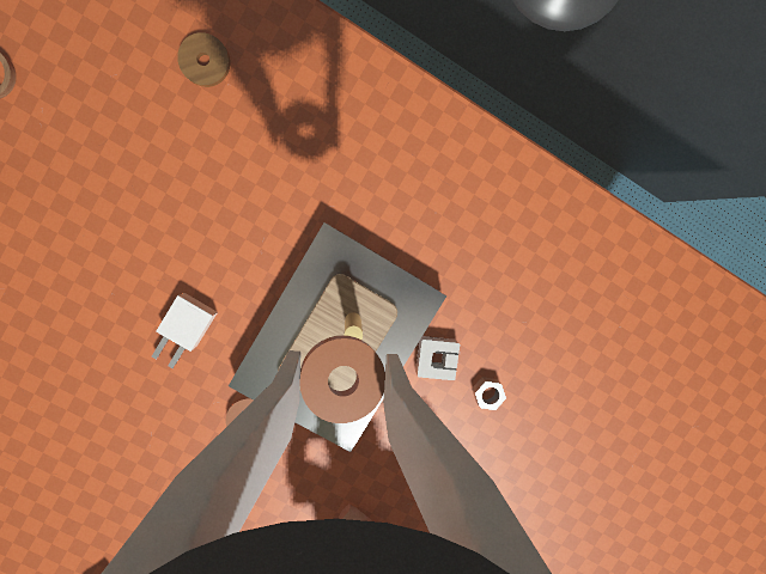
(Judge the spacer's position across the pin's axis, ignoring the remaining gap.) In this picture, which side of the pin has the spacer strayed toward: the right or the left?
It has strayed toward the left.
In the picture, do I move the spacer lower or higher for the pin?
Move it lower in the picture.
